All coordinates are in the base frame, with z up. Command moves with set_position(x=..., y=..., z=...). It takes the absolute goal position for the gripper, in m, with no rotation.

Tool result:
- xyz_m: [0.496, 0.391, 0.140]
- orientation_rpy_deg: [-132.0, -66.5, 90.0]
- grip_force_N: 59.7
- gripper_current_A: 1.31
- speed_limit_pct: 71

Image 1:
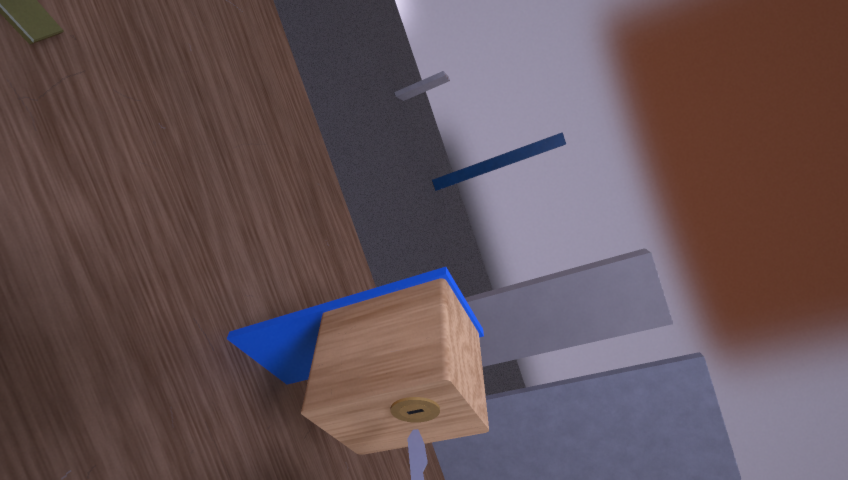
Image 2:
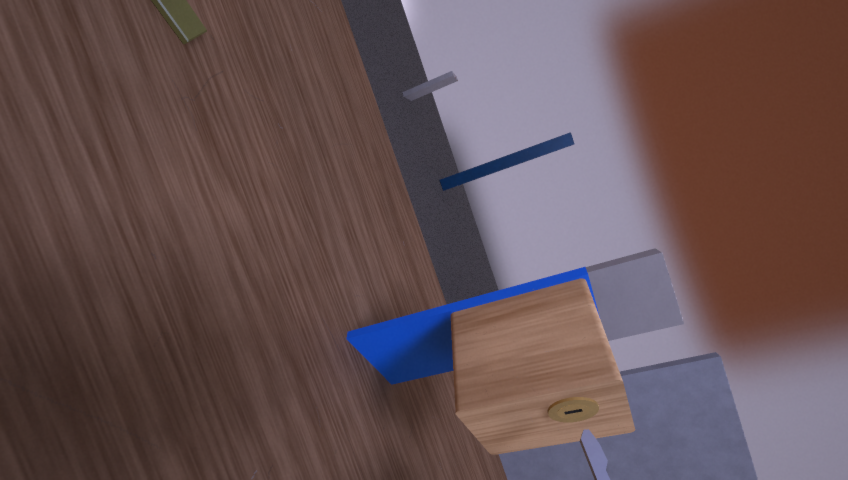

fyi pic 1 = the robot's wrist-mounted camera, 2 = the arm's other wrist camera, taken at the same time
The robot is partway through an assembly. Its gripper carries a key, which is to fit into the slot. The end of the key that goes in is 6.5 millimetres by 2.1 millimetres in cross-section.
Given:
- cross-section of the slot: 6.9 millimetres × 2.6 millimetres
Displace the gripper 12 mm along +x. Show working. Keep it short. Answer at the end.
Now at [0.496, 0.391, 0.140]
Move by [0.012, 0.000, 0.000]
x: 0.496 + 0.012 = 0.508
y: 0.391 + 0.000 = 0.391
z: 0.140 + 0.000 = 0.140
So: set_position(x=0.508, y=0.391, z=0.140)
